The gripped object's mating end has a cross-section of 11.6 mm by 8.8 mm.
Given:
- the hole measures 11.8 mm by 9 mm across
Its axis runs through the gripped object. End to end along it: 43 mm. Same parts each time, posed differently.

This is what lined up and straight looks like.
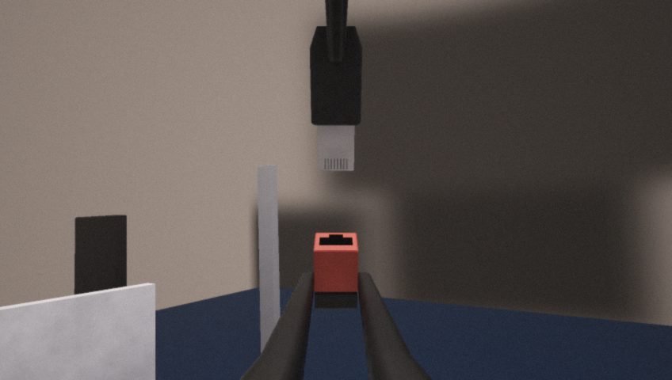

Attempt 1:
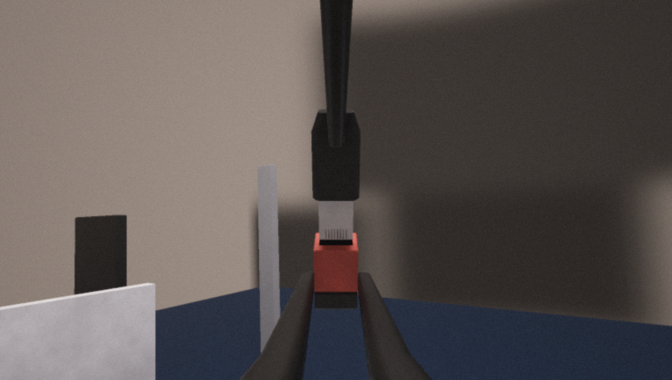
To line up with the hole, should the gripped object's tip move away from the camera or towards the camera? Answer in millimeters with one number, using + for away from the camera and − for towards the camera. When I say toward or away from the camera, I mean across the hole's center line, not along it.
0.0
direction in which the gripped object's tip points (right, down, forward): [0.00, 0.95, 0.32]

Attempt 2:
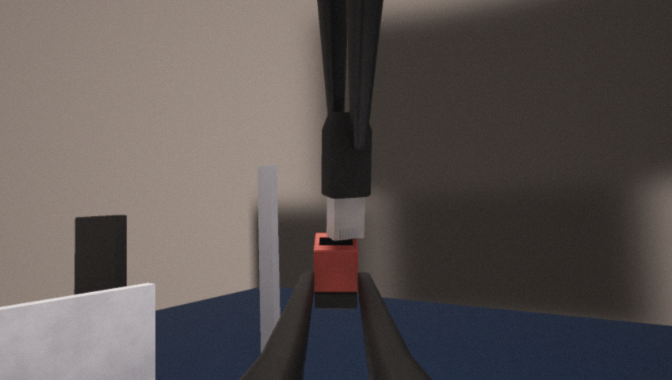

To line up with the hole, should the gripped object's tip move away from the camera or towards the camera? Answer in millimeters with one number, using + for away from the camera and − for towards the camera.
-1.0
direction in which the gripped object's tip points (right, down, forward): [-0.01, 0.99, 0.15]

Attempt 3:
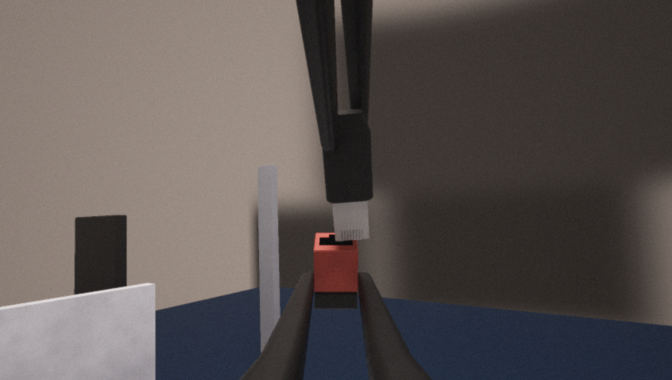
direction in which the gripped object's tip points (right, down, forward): [0.07, 0.94, 0.34]

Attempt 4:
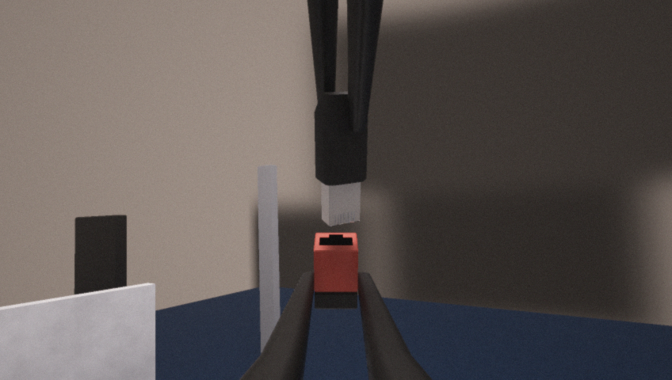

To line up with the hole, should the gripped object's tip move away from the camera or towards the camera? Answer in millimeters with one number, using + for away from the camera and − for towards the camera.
-0.8
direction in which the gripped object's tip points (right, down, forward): [0.00, 0.95, 0.32]

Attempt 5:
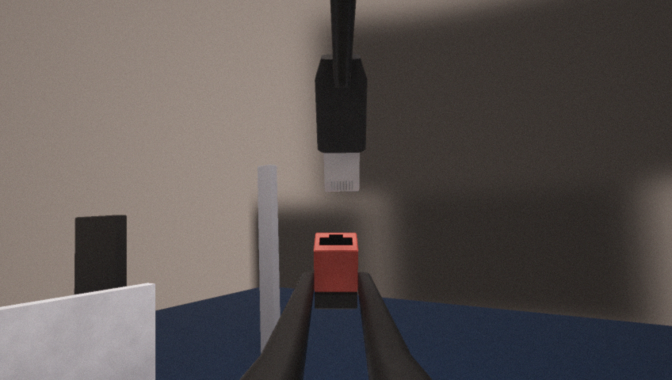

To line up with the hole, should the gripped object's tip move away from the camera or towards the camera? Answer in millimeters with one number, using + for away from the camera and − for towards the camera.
-3.2
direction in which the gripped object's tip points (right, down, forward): [0.01, 0.89, 0.46]

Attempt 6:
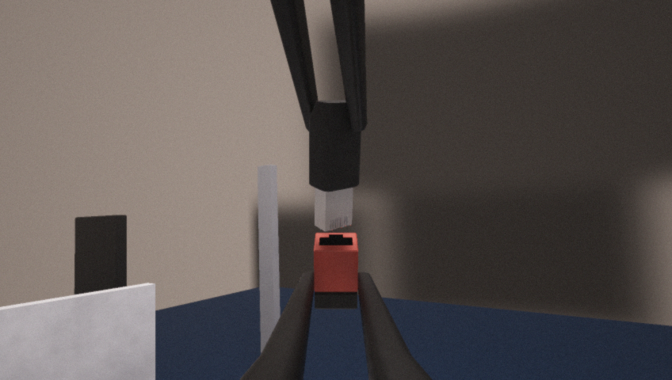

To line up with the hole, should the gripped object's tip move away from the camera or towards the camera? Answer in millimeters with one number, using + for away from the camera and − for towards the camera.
-3.1
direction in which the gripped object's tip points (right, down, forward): [-0.02, 0.95, 0.30]

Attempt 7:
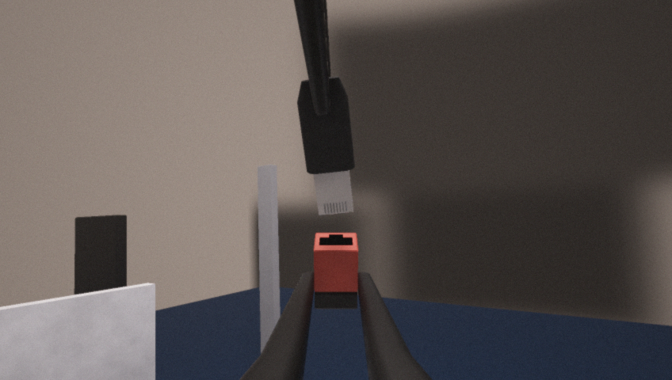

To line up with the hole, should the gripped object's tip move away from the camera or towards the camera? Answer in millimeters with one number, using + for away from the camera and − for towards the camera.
1.4
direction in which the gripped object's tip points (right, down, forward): [0.11, 0.94, 0.31]
